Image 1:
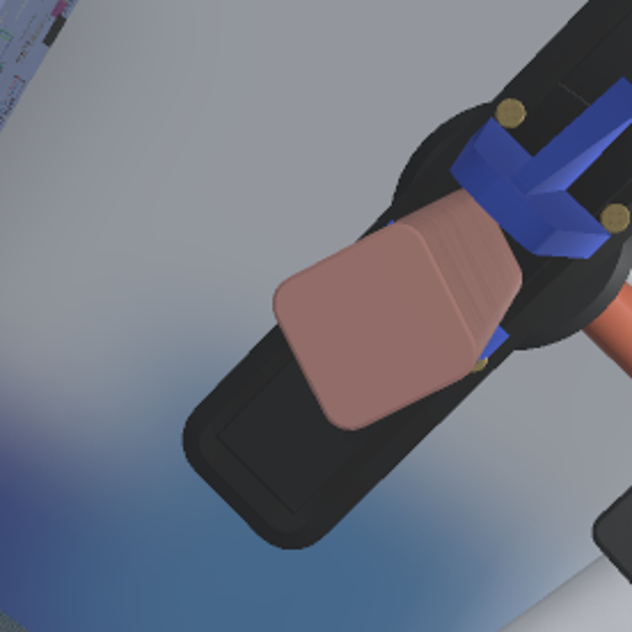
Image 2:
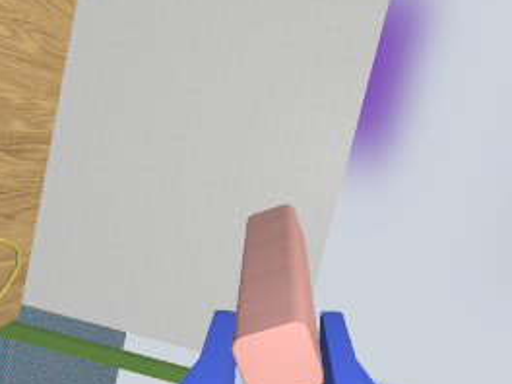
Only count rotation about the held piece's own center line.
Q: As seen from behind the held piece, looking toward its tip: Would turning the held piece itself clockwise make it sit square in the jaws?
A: yes
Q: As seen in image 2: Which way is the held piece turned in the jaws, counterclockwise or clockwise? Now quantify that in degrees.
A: counterclockwise, 18 degrees
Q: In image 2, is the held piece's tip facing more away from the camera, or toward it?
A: away
